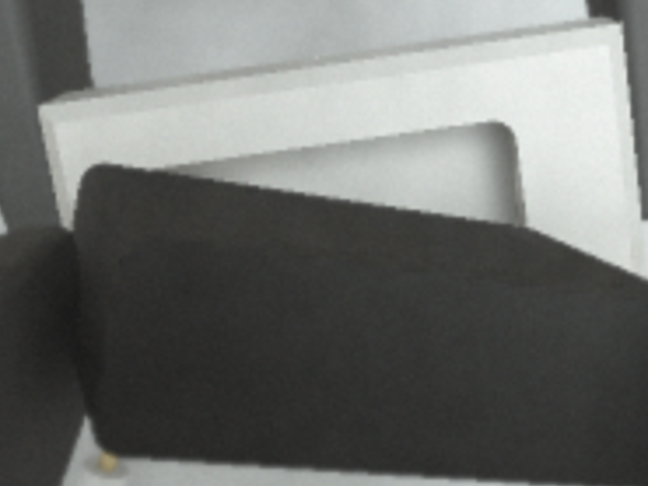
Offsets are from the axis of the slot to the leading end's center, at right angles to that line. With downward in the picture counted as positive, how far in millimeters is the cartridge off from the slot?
+1.8 mm
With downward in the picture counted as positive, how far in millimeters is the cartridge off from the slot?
+1.8 mm
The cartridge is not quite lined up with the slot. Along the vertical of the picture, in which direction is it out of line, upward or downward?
Downward
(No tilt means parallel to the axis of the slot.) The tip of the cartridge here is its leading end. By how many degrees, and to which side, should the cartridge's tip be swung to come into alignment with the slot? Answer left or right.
19 degrees, right
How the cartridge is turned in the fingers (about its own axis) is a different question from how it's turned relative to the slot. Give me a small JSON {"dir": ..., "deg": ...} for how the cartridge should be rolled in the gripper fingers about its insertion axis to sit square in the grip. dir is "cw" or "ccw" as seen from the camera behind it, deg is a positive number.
{"dir": "ccw", "deg": 12}
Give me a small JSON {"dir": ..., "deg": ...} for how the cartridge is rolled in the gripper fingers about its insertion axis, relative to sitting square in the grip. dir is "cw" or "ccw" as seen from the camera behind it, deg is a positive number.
{"dir": "cw", "deg": 12}
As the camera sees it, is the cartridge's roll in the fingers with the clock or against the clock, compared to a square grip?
with the clock
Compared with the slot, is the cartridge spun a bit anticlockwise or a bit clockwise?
clockwise
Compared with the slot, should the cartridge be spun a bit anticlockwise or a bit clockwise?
anticlockwise
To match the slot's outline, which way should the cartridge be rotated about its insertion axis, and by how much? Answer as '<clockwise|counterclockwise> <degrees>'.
counterclockwise 20
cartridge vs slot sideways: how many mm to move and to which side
2.4 mm, left
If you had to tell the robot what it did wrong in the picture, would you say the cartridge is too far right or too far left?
I'd say it's too far right.
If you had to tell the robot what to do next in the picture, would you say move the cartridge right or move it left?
I'd say move it left.
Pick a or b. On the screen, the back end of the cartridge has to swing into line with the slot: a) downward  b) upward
a
